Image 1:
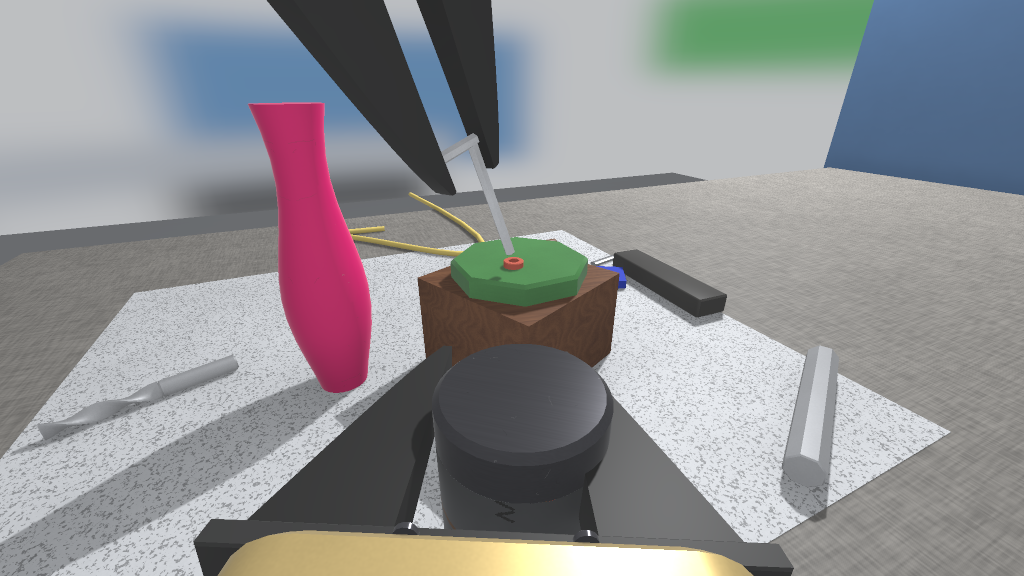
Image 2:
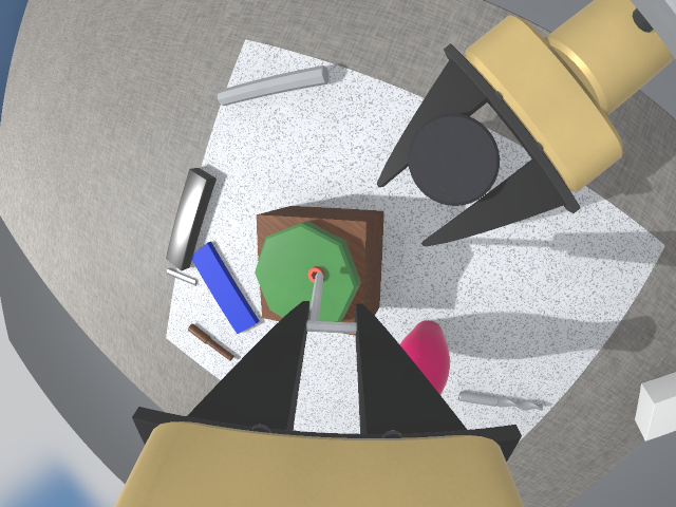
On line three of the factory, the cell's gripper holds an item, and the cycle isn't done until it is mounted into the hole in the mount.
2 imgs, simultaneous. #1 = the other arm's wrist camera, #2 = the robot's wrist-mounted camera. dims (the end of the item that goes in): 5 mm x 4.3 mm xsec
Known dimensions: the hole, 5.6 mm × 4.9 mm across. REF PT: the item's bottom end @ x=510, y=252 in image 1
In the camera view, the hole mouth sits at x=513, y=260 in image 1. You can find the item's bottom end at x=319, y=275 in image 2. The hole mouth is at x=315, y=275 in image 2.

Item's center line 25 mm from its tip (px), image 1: x=494, y=208
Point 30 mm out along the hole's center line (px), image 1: x=513, y=203
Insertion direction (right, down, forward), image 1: [0.00, 0.91, 0.42]
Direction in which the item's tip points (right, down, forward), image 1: [0.29, 0.78, 0.56]
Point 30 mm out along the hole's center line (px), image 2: x=294, y=291
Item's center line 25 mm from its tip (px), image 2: x=317, y=294
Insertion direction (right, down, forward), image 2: [0.33, -0.24, 0.91]
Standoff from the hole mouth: 6.3 mm
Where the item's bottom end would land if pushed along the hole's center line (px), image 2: x=323, y=272
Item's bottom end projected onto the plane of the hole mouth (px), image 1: x=510, y=264
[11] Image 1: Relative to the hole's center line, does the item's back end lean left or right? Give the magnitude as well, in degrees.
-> 16.7° left
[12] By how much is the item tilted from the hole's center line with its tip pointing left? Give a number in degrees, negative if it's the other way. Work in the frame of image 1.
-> -16.7
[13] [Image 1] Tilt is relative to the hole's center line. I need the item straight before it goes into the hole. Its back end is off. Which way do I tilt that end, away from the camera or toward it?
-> Away from the camera.
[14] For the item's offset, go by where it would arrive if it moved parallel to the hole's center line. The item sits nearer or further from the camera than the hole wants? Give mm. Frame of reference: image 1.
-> Nearer, 6.1 mm.
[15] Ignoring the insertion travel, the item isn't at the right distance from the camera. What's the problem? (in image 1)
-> It's too close to the camera.
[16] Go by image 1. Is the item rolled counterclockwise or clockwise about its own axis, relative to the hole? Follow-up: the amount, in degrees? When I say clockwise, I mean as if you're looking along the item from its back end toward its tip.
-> Can't tell exactly from this view: probably between 26.0° clockwise and 10.0° counterclockwise. I'd look again from closer, or from another side.
